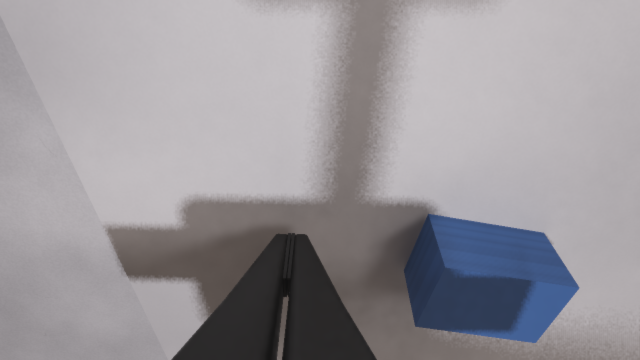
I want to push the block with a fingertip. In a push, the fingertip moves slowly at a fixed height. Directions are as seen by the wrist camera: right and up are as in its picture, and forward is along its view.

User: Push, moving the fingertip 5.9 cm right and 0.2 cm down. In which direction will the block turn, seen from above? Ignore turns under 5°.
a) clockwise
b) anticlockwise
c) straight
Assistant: a

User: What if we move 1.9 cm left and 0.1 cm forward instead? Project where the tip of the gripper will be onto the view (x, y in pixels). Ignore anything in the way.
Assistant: (235, 241)
